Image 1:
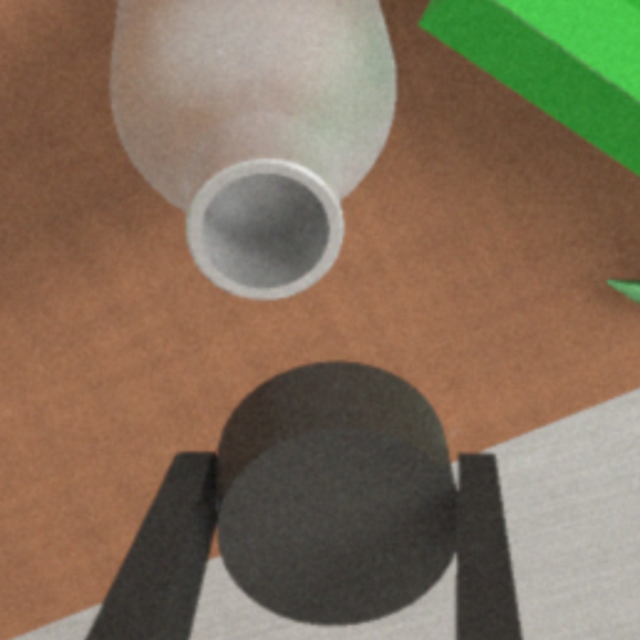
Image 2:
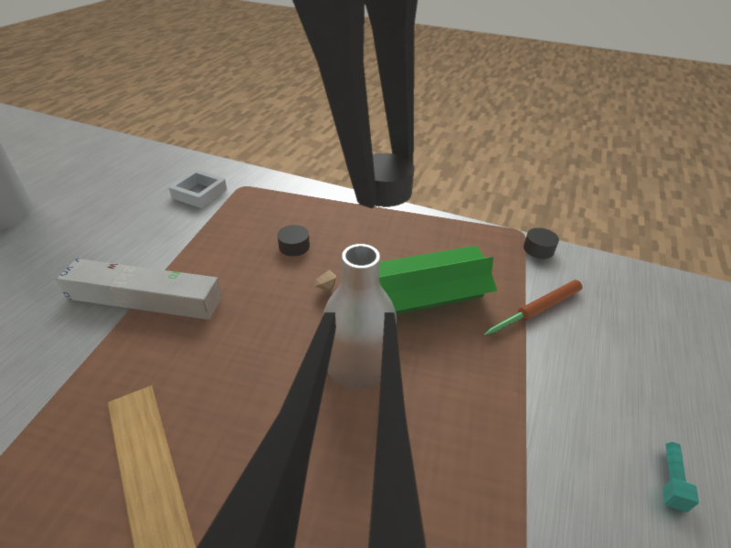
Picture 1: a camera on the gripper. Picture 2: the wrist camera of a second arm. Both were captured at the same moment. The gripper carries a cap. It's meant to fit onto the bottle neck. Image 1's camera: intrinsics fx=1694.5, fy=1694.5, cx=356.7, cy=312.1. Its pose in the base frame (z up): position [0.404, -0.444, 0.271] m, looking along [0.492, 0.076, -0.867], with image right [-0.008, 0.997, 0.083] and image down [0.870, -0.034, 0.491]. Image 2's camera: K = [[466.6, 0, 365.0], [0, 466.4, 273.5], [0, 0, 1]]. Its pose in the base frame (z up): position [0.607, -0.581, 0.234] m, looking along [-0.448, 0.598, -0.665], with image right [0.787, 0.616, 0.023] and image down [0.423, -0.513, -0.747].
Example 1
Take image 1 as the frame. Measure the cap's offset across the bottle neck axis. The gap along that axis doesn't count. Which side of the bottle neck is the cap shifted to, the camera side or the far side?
The far side, 9 mm.
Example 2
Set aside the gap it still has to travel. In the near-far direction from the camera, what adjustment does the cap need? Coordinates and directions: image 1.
Move it nearer the camera.
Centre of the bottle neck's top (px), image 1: (265, 232)
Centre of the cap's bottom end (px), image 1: (332, 458)
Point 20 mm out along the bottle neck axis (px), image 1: (271, 313)
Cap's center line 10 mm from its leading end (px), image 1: (338, 515)
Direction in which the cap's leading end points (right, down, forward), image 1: [-0.07, -0.49, 0.87]
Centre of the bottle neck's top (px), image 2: (360, 255)
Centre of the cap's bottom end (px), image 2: (384, 192)
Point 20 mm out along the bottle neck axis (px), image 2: (361, 222)
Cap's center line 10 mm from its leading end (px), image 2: (385, 172)
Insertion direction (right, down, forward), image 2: [-0.02, 0.75, 0.66]
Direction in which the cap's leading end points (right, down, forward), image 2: [-0.02, 0.74, 0.67]
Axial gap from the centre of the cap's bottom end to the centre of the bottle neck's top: 37 mm
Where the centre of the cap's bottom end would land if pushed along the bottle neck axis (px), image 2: (380, 256)
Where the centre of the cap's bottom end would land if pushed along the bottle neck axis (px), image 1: (311, 289)
